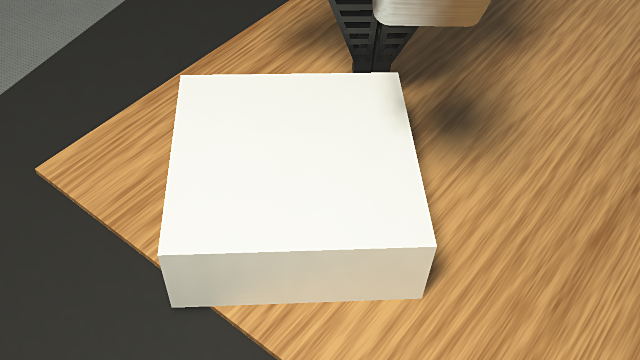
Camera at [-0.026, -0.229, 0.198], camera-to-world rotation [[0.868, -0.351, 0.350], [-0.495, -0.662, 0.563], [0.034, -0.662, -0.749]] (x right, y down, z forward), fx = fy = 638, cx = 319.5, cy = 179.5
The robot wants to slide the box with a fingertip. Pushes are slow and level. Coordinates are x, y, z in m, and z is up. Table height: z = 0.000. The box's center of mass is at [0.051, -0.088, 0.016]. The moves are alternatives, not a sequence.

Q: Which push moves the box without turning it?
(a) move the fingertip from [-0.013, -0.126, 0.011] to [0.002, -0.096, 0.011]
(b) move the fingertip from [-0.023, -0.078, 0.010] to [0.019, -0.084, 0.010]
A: (b)
